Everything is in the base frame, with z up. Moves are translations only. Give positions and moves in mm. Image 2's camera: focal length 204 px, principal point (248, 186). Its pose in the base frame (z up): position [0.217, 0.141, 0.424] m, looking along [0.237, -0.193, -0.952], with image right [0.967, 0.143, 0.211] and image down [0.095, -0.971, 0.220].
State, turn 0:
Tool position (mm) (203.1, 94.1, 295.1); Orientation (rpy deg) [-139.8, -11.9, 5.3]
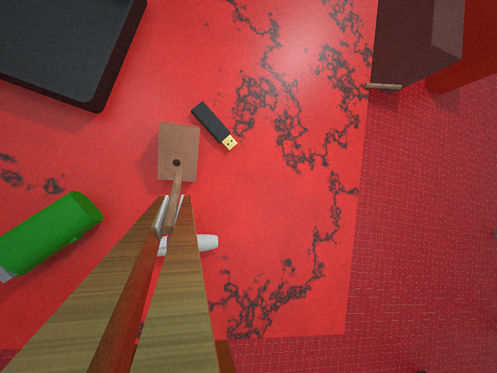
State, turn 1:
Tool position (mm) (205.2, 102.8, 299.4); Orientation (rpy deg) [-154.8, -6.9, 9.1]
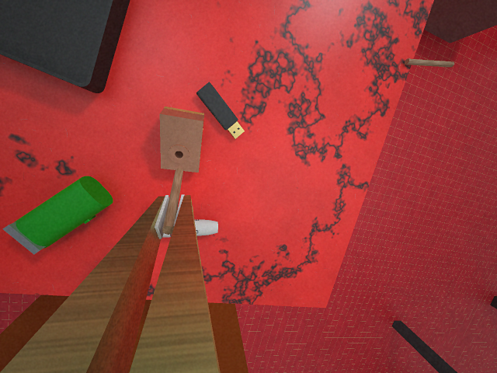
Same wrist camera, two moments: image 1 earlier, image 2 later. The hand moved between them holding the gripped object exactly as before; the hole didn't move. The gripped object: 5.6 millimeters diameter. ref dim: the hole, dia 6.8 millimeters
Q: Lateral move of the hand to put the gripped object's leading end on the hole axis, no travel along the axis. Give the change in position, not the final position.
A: (-3.9, -1.0, -0.4)

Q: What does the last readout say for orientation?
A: [-154.8, -6.9, 9.1]
